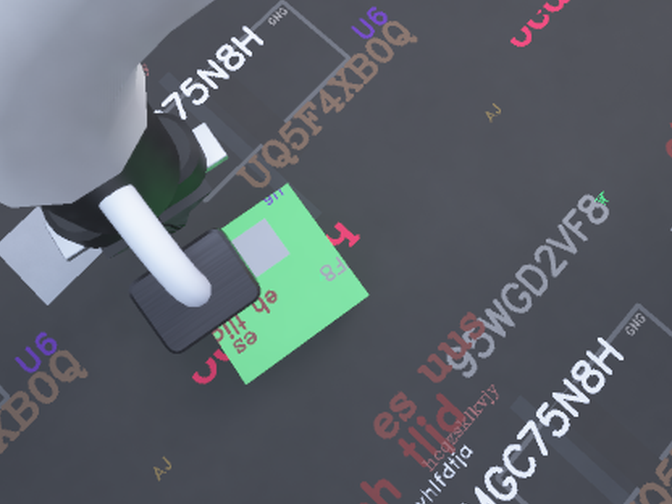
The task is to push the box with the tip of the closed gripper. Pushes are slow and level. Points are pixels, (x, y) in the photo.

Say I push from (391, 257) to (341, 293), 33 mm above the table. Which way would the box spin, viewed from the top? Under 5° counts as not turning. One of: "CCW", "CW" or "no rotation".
CW
